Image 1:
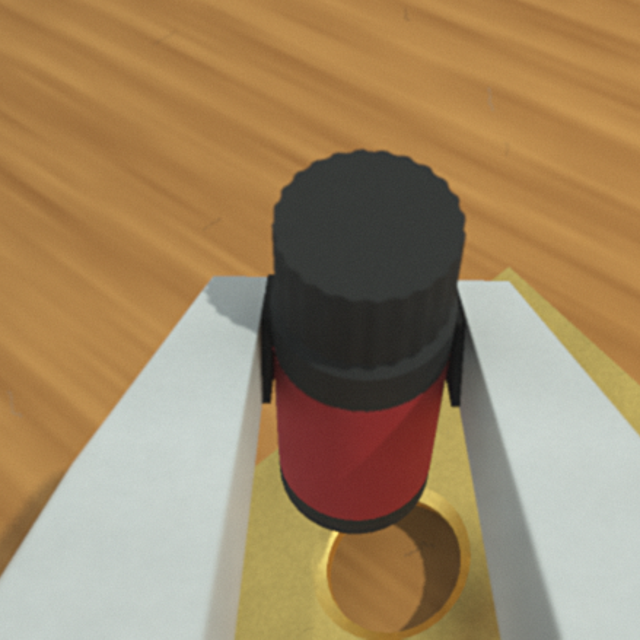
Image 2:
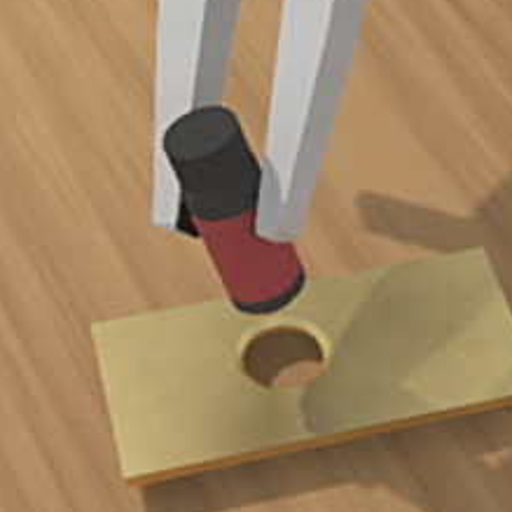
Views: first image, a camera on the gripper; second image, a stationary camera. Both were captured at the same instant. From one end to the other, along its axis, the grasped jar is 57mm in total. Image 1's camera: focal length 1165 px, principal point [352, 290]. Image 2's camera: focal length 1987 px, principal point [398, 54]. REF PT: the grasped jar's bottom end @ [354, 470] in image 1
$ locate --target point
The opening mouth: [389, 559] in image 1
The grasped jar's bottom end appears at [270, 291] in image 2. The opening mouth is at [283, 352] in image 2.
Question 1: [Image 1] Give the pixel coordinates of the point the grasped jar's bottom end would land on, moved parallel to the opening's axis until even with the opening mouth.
[403, 542]

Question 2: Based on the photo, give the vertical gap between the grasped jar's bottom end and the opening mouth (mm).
27.6 mm

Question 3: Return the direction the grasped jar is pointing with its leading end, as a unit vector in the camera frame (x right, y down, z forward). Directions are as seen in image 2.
[0.27, 0.77, 0.58]

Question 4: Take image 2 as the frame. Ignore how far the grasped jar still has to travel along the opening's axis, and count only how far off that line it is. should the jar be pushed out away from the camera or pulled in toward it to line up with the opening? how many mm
pushed out away from the camera, 1.5 mm

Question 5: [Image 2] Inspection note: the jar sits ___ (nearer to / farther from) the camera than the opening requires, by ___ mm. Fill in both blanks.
Nearer to, 1.5 mm

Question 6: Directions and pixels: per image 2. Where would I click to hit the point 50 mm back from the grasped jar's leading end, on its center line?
[208, 152]

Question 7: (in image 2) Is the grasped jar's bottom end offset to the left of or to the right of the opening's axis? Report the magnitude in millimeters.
left, 3.1 mm

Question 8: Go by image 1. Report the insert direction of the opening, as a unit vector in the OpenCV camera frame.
[0.29, 0.54, 0.79]

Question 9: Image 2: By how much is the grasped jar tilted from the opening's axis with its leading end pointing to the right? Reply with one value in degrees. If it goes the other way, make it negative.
17

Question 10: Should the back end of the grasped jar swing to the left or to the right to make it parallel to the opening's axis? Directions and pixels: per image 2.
right

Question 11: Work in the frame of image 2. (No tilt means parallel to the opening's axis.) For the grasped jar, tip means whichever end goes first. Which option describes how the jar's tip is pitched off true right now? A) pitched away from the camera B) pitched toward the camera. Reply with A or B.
B

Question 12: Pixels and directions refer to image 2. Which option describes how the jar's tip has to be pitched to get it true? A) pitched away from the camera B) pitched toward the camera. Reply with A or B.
A

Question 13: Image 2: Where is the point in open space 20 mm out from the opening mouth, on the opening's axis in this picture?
[282, 305]

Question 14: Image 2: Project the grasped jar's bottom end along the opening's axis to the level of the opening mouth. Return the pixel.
[271, 357]

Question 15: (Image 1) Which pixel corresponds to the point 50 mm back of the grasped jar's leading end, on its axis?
[366, 262]

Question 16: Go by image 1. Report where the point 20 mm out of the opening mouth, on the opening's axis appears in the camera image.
[353, 510]

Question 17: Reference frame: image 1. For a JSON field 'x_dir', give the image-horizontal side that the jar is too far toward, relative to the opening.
right

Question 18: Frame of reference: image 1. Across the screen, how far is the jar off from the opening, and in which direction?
2.3 mm to the right
